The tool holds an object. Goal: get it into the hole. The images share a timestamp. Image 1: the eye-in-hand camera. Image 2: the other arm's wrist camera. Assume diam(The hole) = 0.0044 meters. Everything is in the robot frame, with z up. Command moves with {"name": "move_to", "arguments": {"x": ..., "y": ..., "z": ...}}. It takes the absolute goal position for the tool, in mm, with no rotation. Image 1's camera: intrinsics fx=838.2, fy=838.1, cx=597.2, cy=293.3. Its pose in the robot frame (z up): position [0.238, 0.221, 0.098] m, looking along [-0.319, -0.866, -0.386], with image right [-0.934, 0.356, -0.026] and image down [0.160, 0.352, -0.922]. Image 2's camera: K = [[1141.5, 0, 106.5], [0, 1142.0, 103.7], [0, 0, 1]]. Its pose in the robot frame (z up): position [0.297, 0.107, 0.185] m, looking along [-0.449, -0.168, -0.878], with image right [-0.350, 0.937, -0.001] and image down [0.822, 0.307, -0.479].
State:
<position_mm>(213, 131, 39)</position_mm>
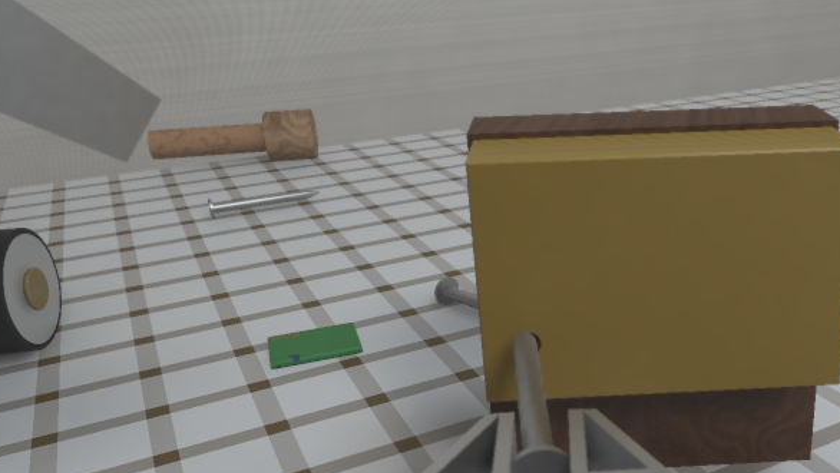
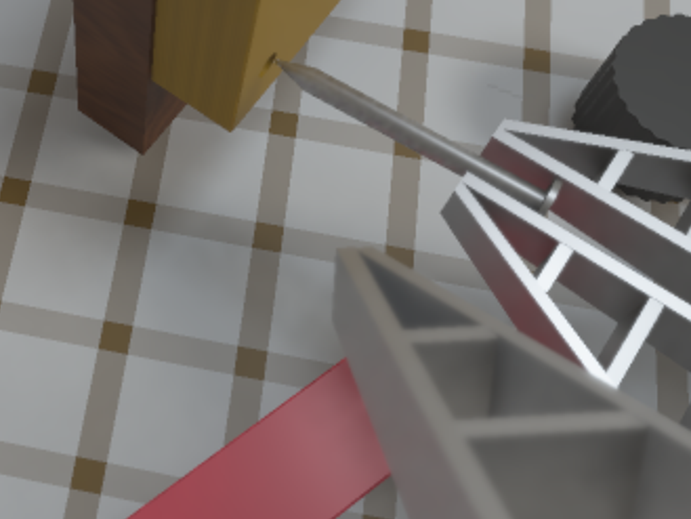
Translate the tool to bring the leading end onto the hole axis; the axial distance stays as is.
{"name": "move_to", "arguments": {"x": 212, "y": 131, "z": 35}}
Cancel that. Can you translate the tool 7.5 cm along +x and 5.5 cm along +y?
{"name": "move_to", "arguments": {"x": 288, "y": 186, "z": 39}}
